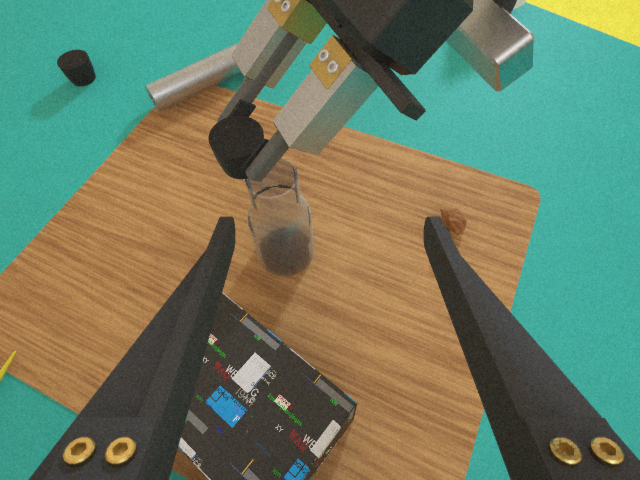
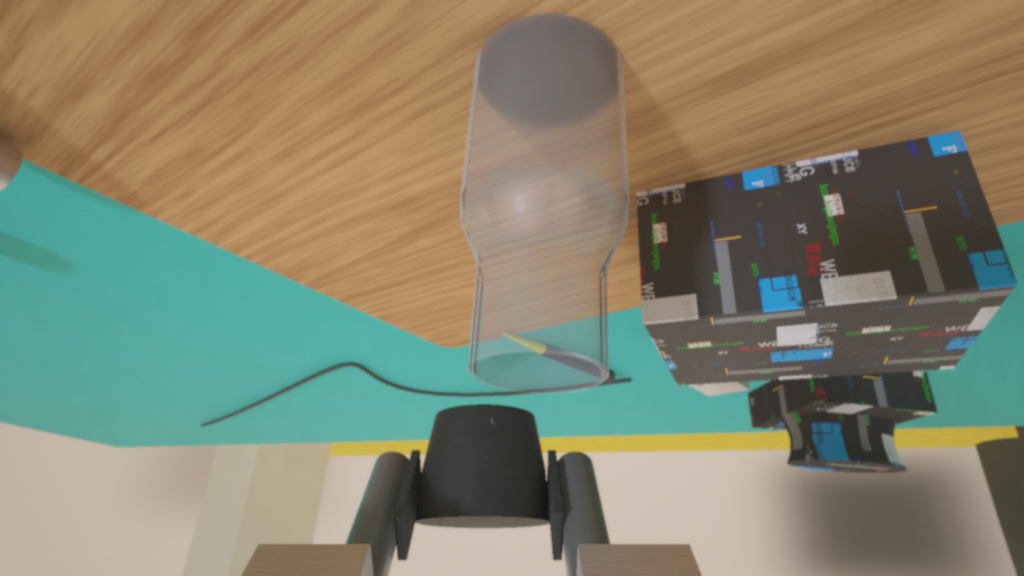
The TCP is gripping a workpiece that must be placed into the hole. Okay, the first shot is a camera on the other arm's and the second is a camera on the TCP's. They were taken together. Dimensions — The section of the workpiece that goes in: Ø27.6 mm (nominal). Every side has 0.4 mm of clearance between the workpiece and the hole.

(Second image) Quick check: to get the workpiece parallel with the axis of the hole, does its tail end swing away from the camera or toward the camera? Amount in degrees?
Away, 1°
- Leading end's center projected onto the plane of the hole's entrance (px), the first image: [244, 170]
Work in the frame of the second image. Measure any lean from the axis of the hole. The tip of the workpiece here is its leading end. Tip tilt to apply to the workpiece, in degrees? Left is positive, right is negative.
-3°
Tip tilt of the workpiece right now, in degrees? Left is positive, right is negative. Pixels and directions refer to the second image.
+3°
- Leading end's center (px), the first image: [242, 162]
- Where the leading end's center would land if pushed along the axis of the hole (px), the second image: [487, 387]
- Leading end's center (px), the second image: [485, 417]
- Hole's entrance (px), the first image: [271, 176]
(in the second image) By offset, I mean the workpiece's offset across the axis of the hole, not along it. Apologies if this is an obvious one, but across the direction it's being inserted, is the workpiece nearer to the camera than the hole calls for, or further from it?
further
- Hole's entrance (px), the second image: [537, 374]
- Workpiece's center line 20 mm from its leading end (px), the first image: [237, 139]
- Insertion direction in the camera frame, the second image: [0.05, -0.89, 0.45]
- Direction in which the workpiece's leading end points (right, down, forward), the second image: [0.00, -0.89, 0.46]
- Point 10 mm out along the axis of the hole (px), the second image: [536, 419]
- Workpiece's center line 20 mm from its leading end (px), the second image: [483, 508]
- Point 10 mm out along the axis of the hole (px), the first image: [269, 165]
